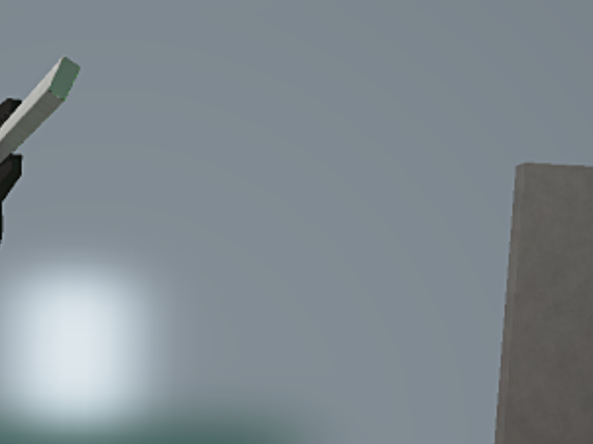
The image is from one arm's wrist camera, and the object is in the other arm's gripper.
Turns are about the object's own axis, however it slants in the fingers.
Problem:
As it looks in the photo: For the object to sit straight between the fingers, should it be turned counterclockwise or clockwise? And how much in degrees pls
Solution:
counterclockwise, 26°
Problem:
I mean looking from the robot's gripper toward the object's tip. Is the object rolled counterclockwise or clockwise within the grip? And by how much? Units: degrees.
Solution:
counterclockwise, 26°
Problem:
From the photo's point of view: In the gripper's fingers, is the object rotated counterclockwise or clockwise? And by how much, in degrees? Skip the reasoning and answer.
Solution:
clockwise, 26°
